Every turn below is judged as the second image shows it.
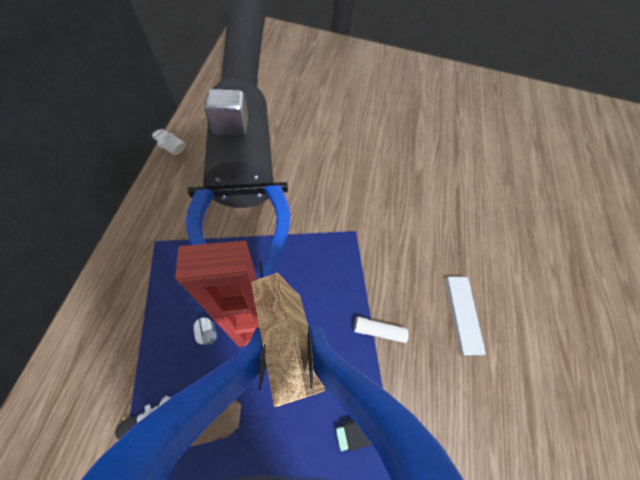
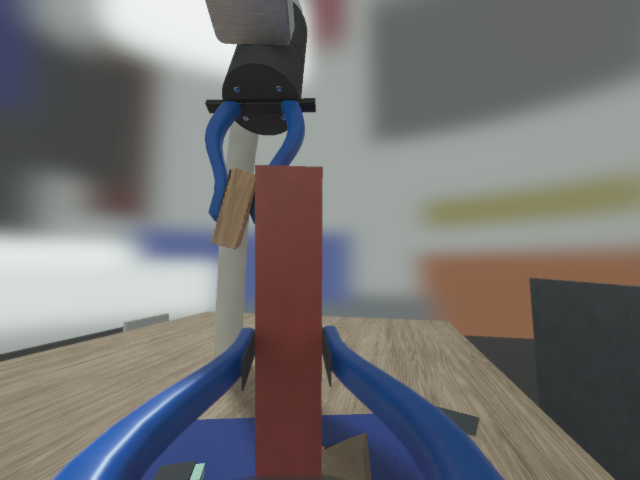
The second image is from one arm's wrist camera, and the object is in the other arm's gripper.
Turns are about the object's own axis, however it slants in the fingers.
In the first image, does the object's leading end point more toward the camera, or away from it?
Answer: Away
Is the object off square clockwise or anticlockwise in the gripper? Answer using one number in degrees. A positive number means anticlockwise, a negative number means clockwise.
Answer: -16
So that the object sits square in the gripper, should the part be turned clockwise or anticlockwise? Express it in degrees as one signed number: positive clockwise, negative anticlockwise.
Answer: -16
